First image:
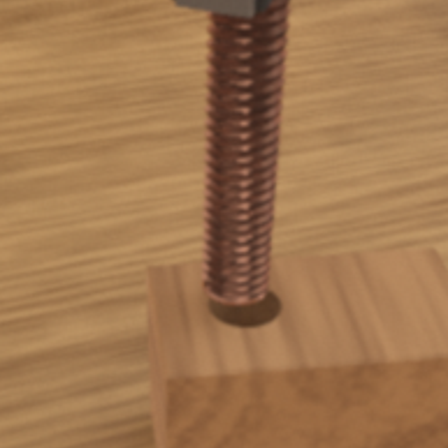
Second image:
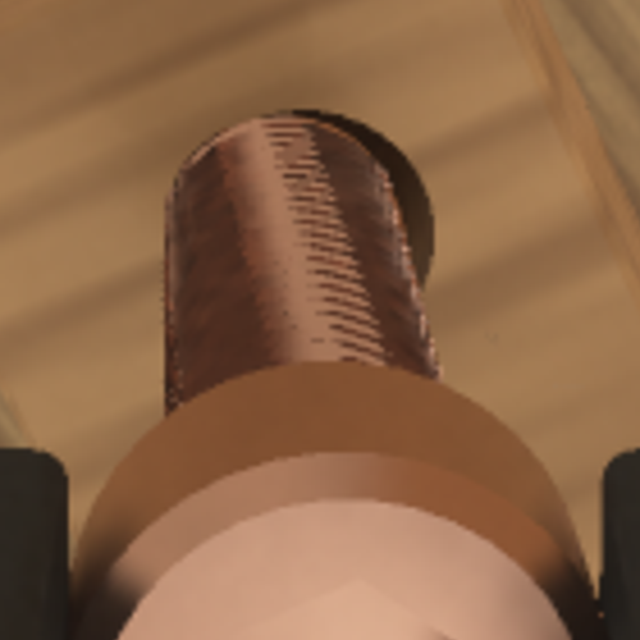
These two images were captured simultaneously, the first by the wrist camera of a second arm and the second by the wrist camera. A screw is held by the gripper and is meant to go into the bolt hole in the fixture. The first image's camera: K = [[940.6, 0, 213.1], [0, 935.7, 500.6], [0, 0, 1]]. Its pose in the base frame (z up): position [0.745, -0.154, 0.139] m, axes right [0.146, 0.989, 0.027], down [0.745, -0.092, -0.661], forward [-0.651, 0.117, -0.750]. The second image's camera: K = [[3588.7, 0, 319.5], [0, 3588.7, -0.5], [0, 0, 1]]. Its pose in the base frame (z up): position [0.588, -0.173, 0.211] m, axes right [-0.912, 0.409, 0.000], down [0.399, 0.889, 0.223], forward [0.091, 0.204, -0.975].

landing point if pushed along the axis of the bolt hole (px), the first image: (234, 306)
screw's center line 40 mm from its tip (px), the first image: (247, 50)
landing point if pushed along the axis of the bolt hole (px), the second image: (282, 203)
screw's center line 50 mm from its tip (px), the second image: (328, 607)
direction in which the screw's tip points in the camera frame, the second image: [-0.04, -0.21, 0.98]
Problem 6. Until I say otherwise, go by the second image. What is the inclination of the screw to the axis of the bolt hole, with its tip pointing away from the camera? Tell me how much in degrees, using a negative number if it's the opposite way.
1
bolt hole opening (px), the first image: (244, 304)
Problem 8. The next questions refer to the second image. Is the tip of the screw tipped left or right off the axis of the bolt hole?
left
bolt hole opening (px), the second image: (304, 236)
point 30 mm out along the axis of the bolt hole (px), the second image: (301, 439)
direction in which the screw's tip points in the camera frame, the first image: [-0.03, 0.69, 0.72]
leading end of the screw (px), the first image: (235, 287)
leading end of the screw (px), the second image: (281, 227)
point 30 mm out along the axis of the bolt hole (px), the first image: (255, 146)
